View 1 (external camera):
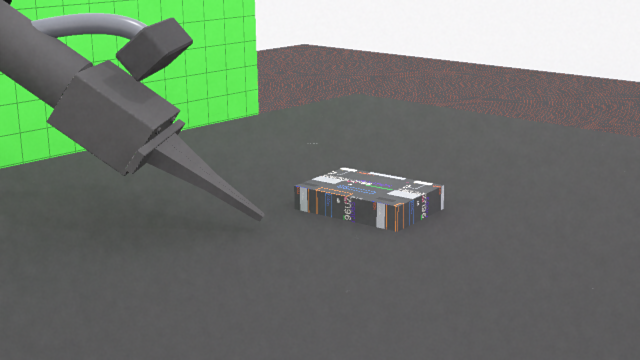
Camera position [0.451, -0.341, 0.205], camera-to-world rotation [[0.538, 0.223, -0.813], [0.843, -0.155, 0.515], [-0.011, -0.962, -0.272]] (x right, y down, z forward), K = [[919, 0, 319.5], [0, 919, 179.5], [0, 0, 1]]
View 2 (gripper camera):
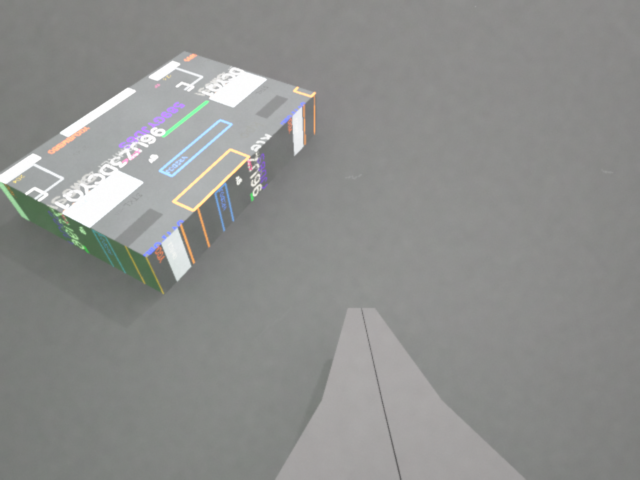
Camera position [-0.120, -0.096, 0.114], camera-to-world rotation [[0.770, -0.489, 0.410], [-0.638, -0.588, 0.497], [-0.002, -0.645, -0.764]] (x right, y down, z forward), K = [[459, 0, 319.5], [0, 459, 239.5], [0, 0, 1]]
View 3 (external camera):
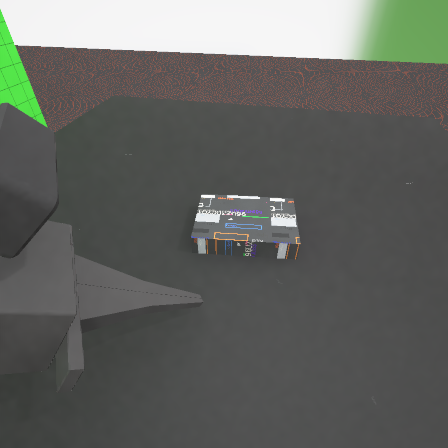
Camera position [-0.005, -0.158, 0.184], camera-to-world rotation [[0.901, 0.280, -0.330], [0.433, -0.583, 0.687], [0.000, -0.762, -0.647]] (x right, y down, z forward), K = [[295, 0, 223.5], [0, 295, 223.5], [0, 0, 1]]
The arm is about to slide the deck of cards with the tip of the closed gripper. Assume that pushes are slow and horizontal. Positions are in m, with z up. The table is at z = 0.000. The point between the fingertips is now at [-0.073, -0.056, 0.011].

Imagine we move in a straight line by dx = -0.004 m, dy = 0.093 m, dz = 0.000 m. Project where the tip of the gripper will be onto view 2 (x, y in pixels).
[174, 145]

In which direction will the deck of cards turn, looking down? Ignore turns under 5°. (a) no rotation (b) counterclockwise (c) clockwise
a

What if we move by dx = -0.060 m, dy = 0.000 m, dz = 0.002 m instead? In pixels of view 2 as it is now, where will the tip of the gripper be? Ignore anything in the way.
[140, 477]
